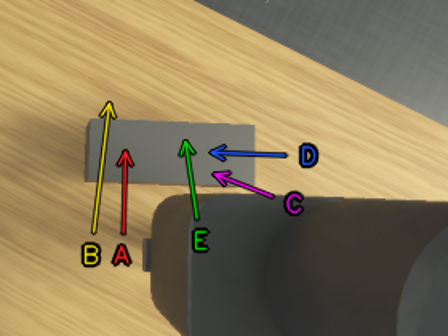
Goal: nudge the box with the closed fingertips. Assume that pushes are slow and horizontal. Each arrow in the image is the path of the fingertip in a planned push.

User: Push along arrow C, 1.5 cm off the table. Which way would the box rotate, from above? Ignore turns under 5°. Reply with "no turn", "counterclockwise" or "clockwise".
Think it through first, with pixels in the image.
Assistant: The push goes from [272, 196] to [214, 174].
In the image, it goes mostly left.
The center of mass is at [164, 155].
The push's line passes through the center of mass.
Pushing left, through the center of mass, slides it with almost no turn.
Answer: no turn
